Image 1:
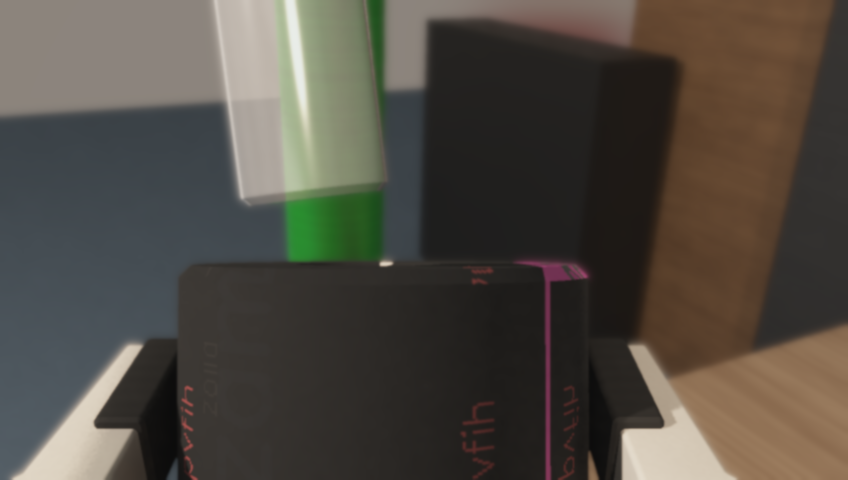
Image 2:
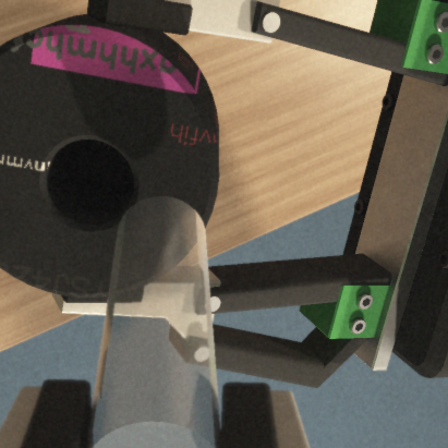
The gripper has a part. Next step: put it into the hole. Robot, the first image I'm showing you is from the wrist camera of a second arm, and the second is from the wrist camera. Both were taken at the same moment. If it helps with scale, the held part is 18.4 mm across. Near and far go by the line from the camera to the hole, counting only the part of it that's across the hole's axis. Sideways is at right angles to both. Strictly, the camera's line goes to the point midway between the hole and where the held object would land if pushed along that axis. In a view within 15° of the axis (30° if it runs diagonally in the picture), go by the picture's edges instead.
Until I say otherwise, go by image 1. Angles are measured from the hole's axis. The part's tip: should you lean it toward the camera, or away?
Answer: toward

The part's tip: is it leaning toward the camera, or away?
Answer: away

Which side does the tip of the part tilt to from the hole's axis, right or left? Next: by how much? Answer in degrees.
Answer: Right, 7 degrees

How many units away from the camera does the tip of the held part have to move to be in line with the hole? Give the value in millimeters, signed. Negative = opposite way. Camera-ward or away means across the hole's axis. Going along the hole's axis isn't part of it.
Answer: 17

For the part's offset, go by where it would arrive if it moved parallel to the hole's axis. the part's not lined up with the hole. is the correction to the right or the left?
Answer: to the right

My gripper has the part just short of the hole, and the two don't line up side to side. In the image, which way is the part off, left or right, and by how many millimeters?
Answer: Left, 7 mm
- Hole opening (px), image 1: [369, 263]
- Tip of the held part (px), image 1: [316, 198]
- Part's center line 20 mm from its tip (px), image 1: [295, 38]
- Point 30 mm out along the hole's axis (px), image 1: [369, 63]
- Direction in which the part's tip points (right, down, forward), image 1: [0.12, 0.99, 0.06]
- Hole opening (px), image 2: [89, 184]
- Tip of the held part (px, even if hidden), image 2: [161, 234]
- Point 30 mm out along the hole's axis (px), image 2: [64, 228]
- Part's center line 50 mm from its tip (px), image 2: [156, 378]
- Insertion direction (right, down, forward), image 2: [0.02, -0.35, 0.93]
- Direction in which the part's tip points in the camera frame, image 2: [-0.02, -0.47, 0.88]
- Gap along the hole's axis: 9 mm
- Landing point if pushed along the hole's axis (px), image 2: [164, 222]
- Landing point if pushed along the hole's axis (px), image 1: [316, 266]

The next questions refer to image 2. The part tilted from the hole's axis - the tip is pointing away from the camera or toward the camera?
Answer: Toward

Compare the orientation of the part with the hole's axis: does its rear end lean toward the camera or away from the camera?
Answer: Away
